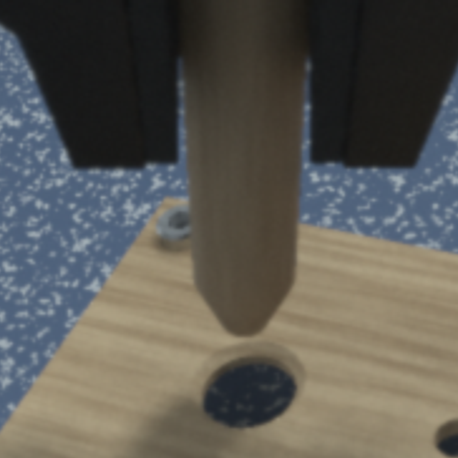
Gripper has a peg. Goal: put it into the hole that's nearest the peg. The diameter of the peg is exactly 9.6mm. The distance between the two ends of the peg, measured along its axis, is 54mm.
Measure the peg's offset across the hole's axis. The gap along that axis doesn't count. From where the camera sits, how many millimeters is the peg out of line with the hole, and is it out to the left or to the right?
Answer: 1.0 mm, to the right

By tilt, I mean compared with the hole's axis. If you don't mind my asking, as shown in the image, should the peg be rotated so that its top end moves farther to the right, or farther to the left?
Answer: Its top end should move 8° farther to the left.

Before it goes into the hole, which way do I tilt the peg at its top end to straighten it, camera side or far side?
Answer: Far side

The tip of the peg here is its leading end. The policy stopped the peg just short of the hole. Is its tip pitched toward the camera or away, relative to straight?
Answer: Its tip is pitched away from the camera.
